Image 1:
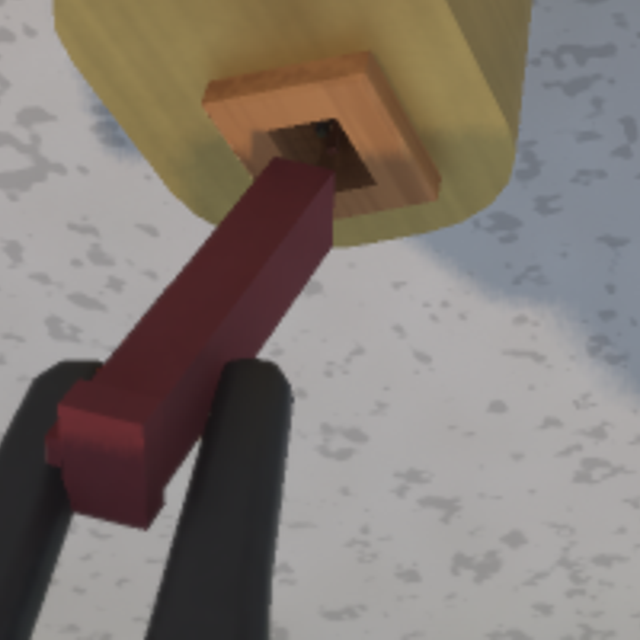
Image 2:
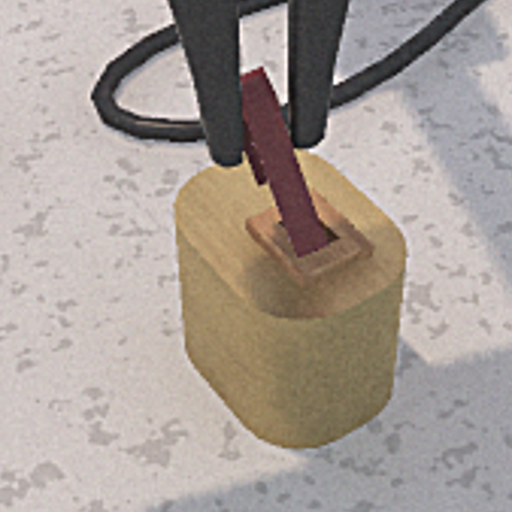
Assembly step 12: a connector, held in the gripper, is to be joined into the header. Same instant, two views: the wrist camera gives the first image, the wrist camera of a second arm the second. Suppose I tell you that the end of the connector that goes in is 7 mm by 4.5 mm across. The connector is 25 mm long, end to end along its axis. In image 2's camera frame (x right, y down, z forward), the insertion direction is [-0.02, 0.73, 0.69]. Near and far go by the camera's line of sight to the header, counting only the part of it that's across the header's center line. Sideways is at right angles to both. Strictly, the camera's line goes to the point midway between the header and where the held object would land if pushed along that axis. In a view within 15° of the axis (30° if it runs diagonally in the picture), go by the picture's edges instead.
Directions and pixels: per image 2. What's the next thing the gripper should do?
Tilt the connector's back end 18 degrees right and 8 degrees to the near side, pivoting on its tip. Turn it 20 degrees counterclockwise, as seen from its back end. Shift the connector 3.3 mm to the far side. Then push it straight in.
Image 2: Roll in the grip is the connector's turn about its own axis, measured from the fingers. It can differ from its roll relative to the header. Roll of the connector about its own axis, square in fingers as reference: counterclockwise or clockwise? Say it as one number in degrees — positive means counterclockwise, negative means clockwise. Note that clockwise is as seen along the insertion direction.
-6
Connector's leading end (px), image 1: (305, 199)
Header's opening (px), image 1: (322, 158)
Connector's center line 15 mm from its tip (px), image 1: (196, 344)
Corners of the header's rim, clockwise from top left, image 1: (266, 130), (336, 117), (377, 184), (310, 197)
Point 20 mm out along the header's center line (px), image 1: (262, 412)
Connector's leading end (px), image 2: (307, 240)
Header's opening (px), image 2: (309, 230)
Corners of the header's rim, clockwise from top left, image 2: (278, 221), (308, 207), (340, 238), (310, 253)
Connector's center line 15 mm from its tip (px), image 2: (274, 151)
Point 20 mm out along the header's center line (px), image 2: (311, 118)
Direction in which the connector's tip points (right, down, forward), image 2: [0.28, 0.78, 0.56]
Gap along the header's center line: 1.3 mm
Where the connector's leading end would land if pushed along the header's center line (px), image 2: (307, 246)
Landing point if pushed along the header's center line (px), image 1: (309, 185)
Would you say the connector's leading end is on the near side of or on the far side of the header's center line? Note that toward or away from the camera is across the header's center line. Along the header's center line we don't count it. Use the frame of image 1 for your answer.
Far side
